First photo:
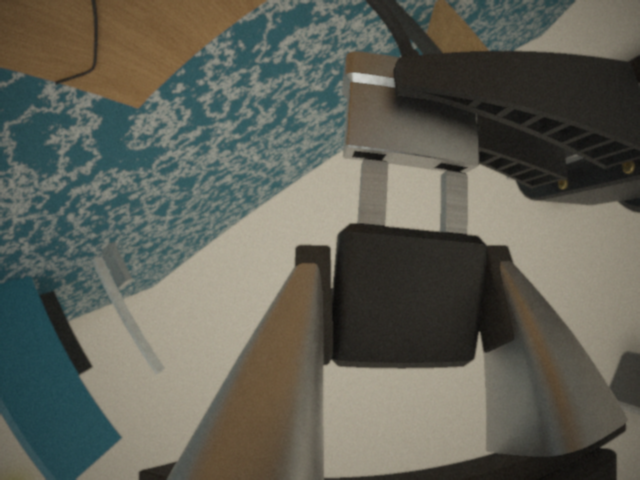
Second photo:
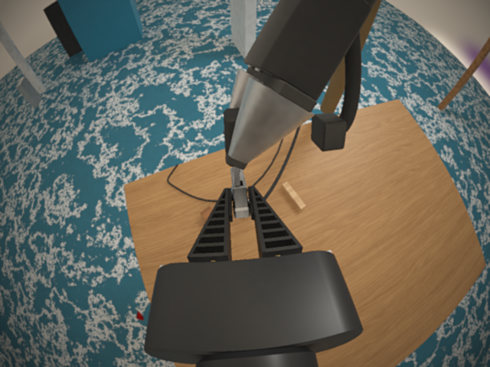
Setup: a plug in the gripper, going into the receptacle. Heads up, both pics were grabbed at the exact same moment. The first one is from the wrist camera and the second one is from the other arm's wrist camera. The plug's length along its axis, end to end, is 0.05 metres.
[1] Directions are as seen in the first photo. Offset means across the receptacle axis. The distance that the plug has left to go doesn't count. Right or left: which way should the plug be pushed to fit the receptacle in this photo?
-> It should be pushed to the left.

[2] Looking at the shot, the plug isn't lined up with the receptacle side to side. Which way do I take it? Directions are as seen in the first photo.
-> Left

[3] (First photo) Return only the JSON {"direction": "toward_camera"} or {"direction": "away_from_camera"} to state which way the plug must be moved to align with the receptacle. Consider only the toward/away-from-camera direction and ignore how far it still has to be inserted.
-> {"direction": "toward_camera"}

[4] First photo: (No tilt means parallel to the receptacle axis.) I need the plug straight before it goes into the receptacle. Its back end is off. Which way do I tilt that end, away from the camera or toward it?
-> Away from the camera.

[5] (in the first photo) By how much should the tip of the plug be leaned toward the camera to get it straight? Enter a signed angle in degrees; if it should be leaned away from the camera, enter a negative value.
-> 3°
